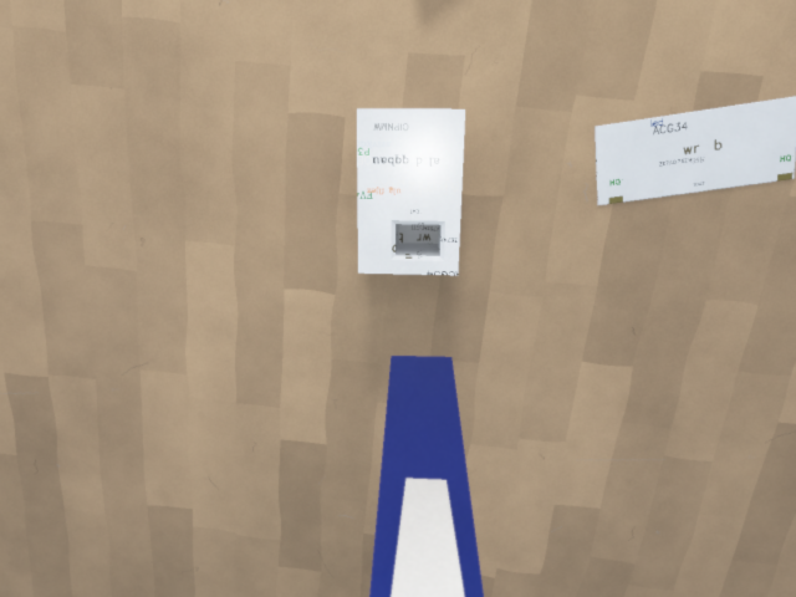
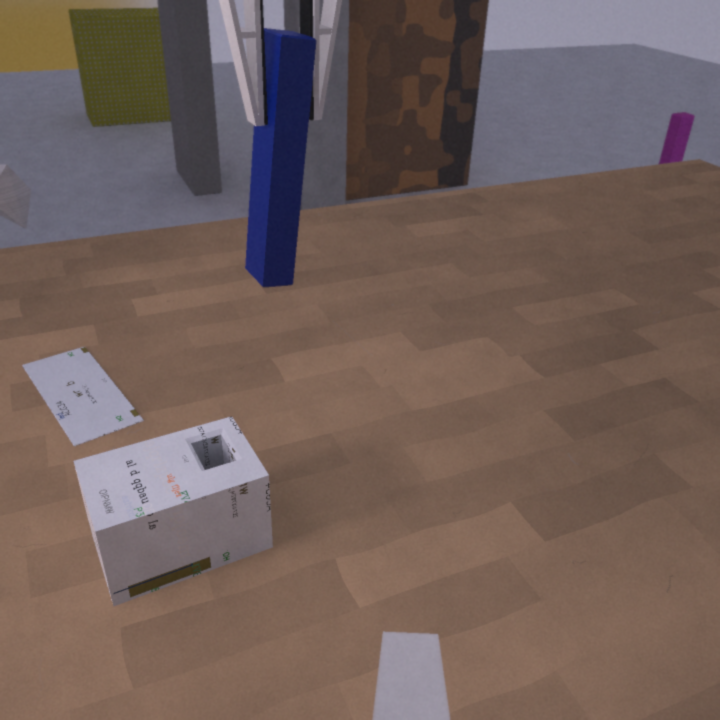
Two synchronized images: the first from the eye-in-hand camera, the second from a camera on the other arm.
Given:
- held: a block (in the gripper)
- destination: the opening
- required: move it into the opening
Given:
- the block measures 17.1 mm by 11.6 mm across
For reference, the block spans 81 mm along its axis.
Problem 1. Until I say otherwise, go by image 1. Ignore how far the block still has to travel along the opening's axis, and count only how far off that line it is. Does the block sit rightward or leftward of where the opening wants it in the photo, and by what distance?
Rightward, 2.1 mm

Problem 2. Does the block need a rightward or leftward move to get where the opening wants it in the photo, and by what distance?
Leftward, 2.1 mm

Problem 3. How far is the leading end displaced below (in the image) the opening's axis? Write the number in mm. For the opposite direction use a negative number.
27.5

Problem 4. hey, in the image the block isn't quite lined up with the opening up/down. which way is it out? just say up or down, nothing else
down

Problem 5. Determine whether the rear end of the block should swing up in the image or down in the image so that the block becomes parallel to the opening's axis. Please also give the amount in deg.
up, 7.5°

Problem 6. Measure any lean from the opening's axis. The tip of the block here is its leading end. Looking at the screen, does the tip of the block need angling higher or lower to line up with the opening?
Lower
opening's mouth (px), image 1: [417, 240]
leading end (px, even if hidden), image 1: [420, 372]
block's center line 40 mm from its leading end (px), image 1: [422, 469]
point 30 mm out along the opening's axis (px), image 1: [416, 254]
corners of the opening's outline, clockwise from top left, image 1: [395, 224], [441, 225], [440, 256], [395, 256]
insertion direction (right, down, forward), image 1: [0.06, -0.27, 0.96]
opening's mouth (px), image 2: [213, 448]
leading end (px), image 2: [268, 277]
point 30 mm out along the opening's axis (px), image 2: [206, 386]
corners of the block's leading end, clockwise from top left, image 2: [247, 270], [273, 268], [290, 285], [263, 287]
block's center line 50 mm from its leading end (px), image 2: [279, 136]
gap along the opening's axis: 67.9 mm
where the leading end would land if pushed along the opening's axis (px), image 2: [275, 426]
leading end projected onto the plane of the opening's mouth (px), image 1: [422, 306]

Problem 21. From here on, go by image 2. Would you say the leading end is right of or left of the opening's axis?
right

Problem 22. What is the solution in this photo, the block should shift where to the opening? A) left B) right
A

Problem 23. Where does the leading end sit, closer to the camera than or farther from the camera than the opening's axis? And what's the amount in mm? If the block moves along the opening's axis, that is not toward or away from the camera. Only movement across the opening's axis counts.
farther, 10.7 mm
